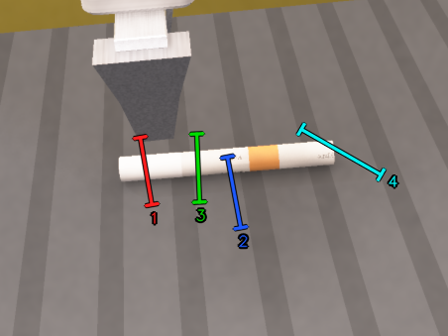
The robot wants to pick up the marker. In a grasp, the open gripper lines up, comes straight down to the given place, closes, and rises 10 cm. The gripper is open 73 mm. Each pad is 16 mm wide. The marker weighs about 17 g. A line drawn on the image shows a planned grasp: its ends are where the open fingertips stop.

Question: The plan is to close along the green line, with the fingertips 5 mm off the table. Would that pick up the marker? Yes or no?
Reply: Yes
